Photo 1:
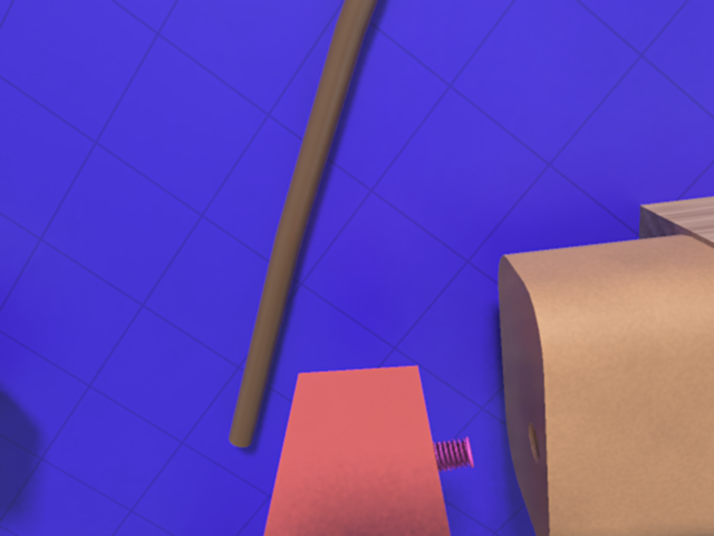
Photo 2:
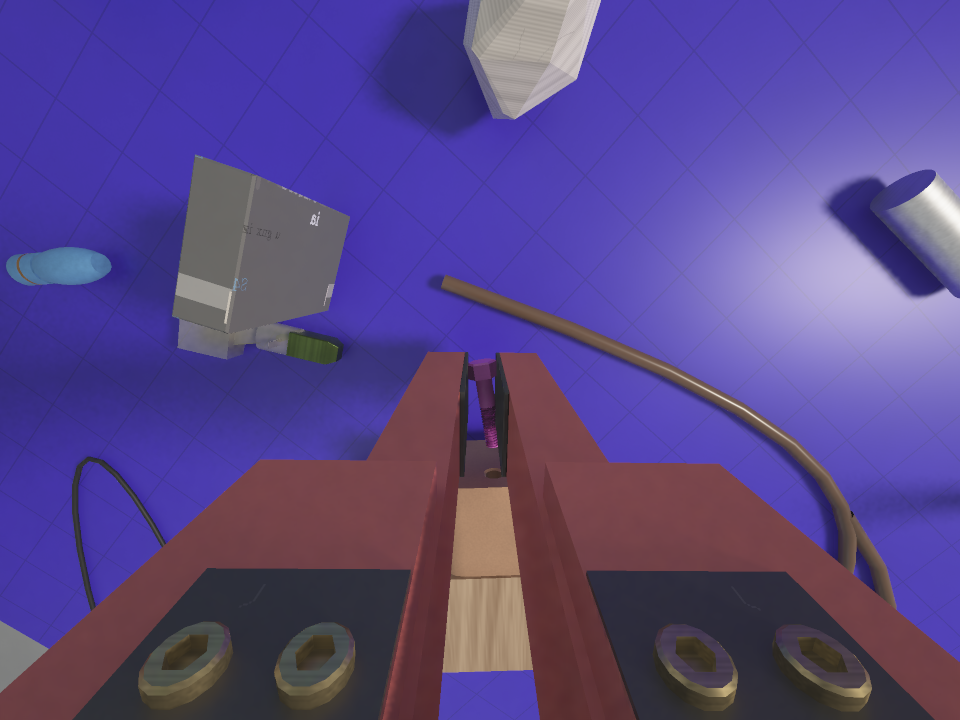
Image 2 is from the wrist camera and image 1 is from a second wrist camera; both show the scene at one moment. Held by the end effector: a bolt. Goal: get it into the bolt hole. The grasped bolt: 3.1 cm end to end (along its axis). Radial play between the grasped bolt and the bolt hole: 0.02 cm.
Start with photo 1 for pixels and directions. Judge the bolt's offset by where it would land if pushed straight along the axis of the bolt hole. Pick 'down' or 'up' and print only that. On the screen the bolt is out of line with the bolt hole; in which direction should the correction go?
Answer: up

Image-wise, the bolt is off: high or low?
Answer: Low

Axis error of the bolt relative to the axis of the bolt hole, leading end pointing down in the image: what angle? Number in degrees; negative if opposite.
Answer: -3.5

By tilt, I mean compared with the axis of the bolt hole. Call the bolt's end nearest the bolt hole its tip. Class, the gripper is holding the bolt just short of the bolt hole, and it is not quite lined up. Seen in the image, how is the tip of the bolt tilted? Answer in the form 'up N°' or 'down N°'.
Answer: up 3.5°

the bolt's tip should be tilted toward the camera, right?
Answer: no

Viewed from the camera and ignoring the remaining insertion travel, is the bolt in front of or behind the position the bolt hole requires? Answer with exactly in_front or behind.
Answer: in_front

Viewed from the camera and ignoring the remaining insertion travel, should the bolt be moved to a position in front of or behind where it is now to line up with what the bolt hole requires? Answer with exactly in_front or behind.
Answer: behind
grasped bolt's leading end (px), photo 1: (471, 451)
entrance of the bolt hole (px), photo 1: (533, 442)
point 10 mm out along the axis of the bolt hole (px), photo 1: (481, 447)
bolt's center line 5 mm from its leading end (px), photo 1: (445, 455)
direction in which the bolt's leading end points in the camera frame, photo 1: [0.97, -0.21, -0.16]
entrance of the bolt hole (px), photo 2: (493, 473)
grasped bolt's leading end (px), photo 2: (494, 444)
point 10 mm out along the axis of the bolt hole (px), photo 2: (493, 448)
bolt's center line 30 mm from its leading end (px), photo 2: (481, 364)
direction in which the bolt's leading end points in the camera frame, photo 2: [0.16, 0.97, 0.17]
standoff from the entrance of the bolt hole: 12.3 mm
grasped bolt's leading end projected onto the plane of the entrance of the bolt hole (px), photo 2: (495, 475)
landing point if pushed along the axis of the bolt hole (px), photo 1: (536, 446)

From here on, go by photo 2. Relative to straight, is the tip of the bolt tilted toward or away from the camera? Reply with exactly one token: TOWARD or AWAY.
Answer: TOWARD

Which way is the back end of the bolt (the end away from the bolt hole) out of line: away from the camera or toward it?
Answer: Away from the camera
